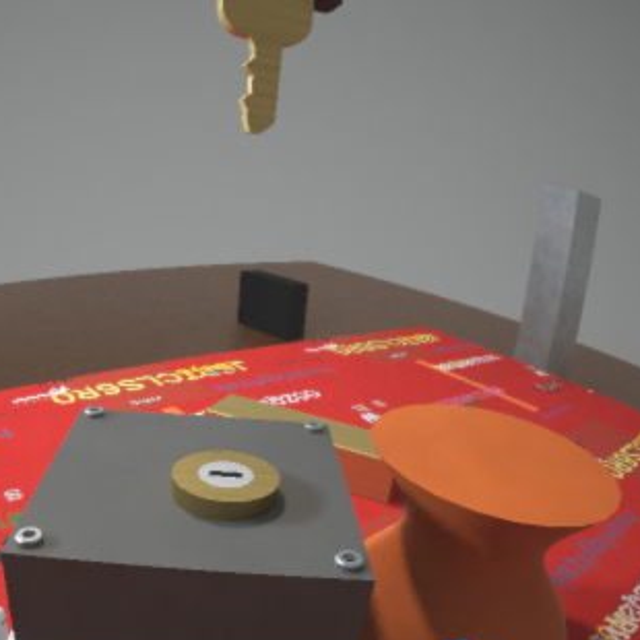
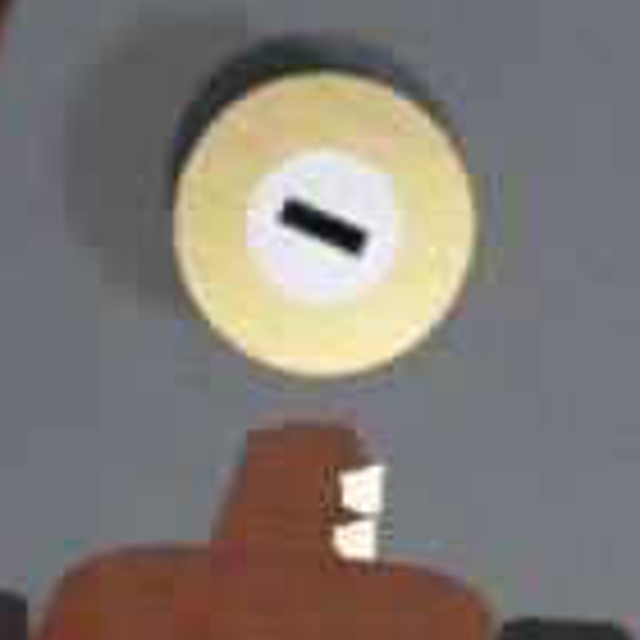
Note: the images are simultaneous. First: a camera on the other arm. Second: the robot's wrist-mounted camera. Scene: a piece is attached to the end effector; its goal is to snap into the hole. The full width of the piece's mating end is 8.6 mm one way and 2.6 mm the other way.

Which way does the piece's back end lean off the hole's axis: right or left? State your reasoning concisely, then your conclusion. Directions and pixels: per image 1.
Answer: Leading end at (253, 133)
30 mm back along its center line: (266, 11)
If it were straight, that would be at (259, 6)
The difference has a component of 6.9 px right
At about 4.56 px/mm, that's 6.9 / 4.56 = 1.5 mm
Its back end leans asin(1.5 / 30) = 3° that way, so its leading end points left
=> right
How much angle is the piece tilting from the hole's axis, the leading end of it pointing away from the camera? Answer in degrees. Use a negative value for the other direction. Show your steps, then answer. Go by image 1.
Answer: If it were straight, the piece would be seen about 94° from end-on
It's seen about 100° from end-on
Its back end leans 100 - 94 = 6° away from the camera, so its leading end points toward the camera
=> -6
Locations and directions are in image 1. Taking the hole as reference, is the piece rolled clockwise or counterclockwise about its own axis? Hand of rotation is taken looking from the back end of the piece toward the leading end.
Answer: counterclockwise
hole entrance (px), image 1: (226, 474)
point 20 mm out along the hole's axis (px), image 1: (231, 402)
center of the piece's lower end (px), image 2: (323, 442)
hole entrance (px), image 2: (323, 227)
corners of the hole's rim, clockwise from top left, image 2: (287, 193), (372, 231), (360, 259), (274, 222)
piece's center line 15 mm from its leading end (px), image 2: (300, 532)
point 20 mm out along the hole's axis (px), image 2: (325, 264)
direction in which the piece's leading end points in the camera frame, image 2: [0.09, -0.42, 0.90]
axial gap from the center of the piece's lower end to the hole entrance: 85.1 mm
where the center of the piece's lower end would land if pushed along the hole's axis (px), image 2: (316, 217)
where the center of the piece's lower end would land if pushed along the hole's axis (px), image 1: (229, 475)
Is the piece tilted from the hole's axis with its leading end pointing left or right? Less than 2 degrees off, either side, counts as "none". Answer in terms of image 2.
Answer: right
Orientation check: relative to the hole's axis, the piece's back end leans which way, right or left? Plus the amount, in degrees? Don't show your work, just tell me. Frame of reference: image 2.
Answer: 5 degrees left
